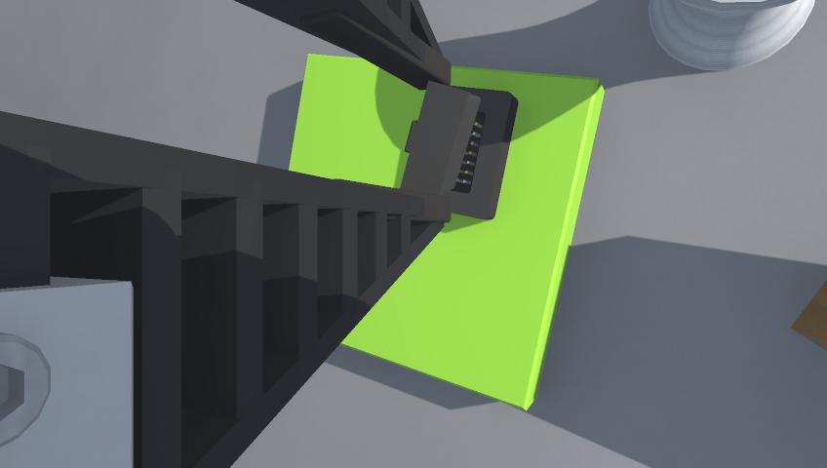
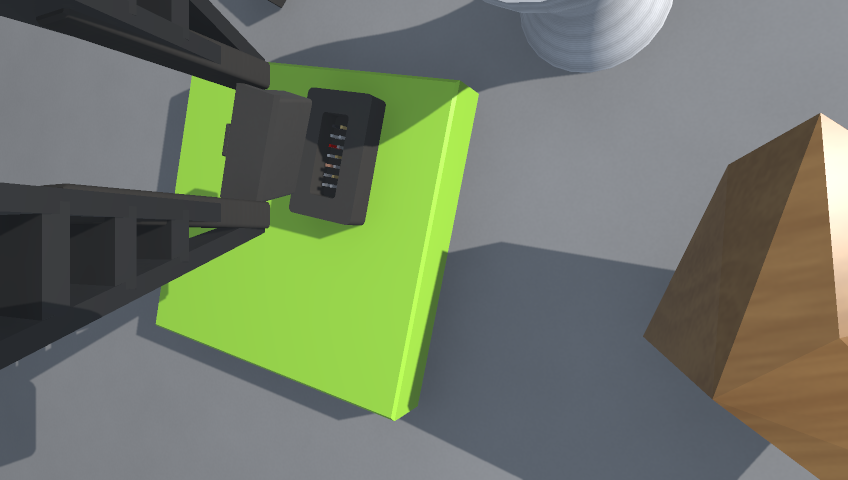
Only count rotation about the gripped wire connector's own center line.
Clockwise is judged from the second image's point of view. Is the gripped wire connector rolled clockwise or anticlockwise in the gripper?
clockwise

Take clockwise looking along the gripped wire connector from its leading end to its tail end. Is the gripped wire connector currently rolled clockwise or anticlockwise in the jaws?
anticlockwise

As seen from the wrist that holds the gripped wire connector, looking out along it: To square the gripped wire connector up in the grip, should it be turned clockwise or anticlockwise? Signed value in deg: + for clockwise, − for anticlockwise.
-20
